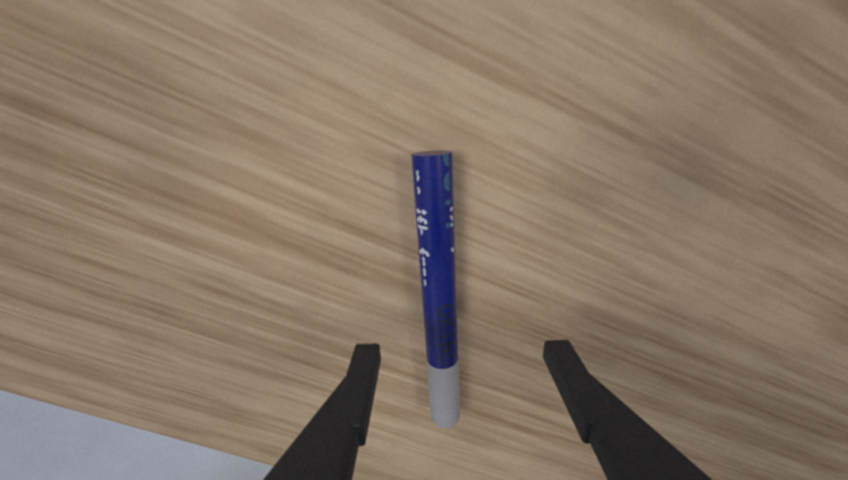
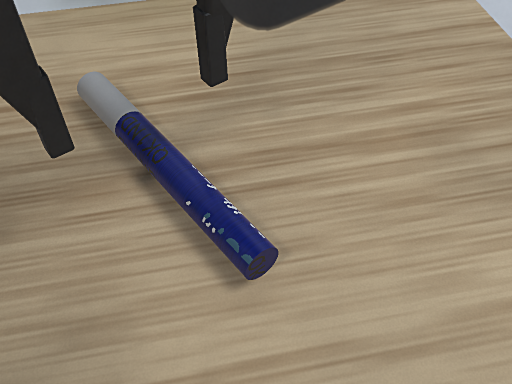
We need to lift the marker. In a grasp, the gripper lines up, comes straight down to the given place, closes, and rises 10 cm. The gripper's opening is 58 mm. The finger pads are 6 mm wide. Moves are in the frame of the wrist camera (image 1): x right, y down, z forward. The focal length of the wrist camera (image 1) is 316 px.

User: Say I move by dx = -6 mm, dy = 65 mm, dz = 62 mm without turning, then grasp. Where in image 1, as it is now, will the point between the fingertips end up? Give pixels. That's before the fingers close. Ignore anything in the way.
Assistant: (438, 428)

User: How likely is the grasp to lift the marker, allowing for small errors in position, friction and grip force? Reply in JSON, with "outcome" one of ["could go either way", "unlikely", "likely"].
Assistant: {"outcome": "unlikely"}
